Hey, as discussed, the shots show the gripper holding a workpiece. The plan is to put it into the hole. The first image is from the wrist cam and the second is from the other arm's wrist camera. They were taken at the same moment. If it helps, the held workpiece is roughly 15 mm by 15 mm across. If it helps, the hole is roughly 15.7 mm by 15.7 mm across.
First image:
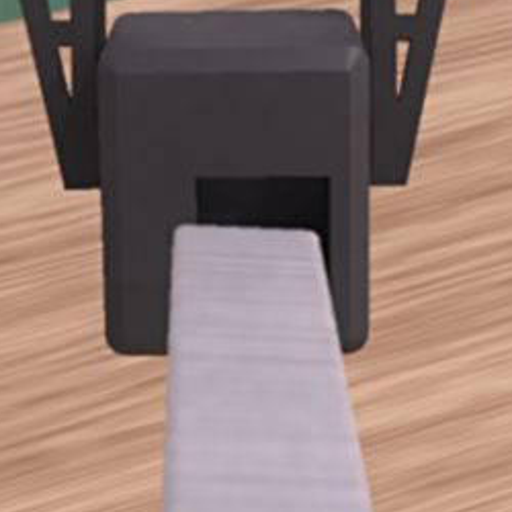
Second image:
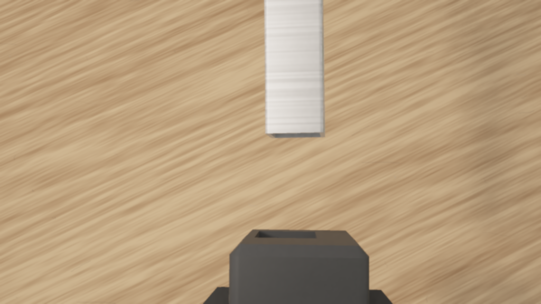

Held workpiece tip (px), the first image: [242, 296]
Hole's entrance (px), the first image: [263, 241]
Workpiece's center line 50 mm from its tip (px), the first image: [255, 487]
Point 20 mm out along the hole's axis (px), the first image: [266, 291]
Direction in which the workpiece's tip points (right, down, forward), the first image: [0.02, -0.26, 0.97]
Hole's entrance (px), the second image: [286, 234]
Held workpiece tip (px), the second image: [296, 135]
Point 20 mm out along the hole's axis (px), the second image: [286, 159]
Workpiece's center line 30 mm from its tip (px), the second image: [295, 24]
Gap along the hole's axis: 26.4 mm
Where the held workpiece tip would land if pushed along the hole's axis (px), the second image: [295, 235]
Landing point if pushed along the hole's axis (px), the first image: [242, 230]

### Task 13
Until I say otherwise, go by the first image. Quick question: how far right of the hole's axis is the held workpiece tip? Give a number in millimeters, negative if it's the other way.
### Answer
-2.5

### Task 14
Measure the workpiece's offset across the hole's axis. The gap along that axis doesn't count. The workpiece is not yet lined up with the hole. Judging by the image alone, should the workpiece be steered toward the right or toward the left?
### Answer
Toward the right

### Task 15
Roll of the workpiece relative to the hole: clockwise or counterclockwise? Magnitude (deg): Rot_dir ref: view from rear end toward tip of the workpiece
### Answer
Clockwise, 3.8°

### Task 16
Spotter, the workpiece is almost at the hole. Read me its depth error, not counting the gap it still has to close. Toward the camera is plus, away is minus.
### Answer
+1.4 mm

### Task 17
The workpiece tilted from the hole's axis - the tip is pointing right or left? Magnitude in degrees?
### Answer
Left, 0.9°

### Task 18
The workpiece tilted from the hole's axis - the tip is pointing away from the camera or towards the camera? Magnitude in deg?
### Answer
Towards, 0.9°
